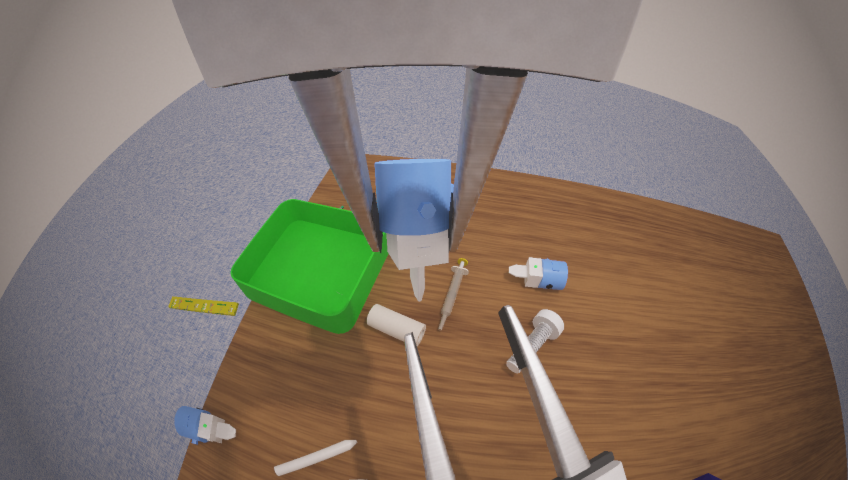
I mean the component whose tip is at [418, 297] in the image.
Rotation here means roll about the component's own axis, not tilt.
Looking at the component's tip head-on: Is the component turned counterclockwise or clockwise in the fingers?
clockwise
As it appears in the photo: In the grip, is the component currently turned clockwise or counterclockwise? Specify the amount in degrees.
counterclockwise, 17.1°
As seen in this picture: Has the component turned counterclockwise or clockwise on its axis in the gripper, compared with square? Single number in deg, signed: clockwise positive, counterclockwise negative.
-17.1
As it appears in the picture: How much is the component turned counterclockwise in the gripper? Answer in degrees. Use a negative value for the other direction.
+17.1
